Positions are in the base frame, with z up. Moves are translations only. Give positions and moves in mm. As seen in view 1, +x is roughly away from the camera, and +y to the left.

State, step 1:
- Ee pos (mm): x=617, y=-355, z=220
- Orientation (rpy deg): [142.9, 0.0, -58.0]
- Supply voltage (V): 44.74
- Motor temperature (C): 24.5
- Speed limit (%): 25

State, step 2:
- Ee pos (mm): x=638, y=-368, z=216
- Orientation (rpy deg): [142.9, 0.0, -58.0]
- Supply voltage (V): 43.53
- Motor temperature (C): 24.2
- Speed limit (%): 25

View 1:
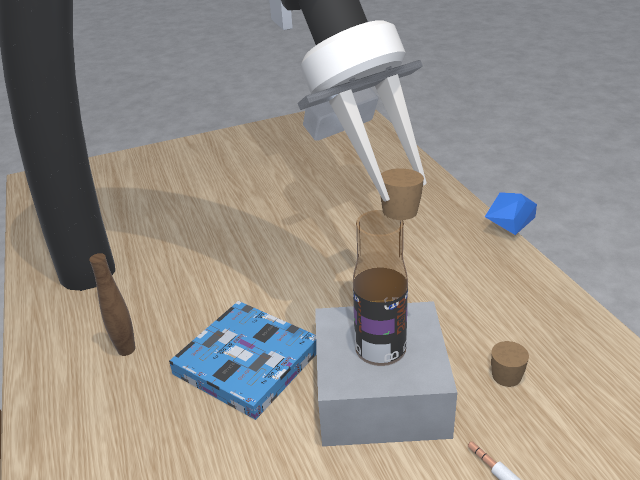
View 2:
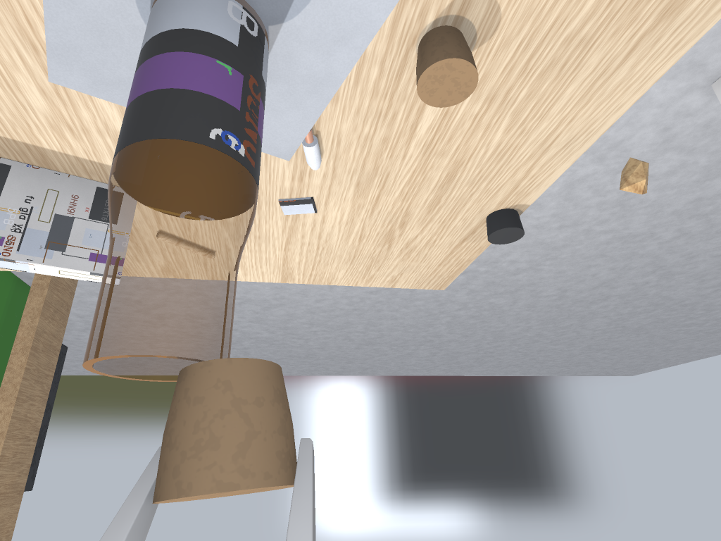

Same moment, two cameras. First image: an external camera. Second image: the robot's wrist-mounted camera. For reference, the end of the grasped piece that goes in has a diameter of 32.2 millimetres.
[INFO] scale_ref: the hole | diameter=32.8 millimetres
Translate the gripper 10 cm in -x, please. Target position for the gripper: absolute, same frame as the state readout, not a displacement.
x=538, y=-368, z=216
